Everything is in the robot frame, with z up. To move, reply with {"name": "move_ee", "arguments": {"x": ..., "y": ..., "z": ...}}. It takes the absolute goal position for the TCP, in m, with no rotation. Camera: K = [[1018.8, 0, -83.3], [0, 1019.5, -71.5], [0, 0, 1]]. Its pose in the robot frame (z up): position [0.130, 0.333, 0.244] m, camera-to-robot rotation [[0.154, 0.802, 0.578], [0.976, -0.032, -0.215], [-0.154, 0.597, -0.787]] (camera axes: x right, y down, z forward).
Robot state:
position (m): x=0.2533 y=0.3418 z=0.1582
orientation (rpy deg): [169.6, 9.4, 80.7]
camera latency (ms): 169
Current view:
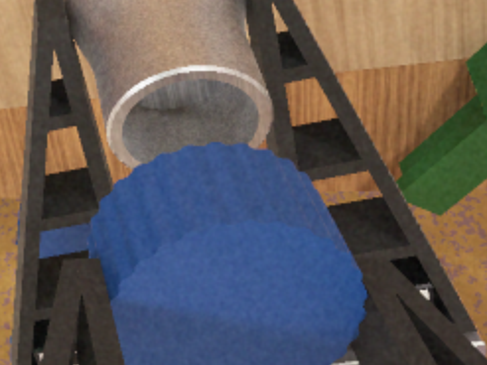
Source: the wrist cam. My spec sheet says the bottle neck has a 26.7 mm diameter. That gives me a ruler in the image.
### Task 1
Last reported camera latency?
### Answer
169 ms
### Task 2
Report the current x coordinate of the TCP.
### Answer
0.2533 m
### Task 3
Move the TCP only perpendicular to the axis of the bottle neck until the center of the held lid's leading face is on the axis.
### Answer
{"name": "move_ee", "arguments": {"x": 0.2572, "y": 0.3447, "z": 0.1577}}
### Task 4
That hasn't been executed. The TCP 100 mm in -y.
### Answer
{"name": "move_ee", "arguments": {"x": 0.2533, "y": 0.2418, "z": 0.1582}}
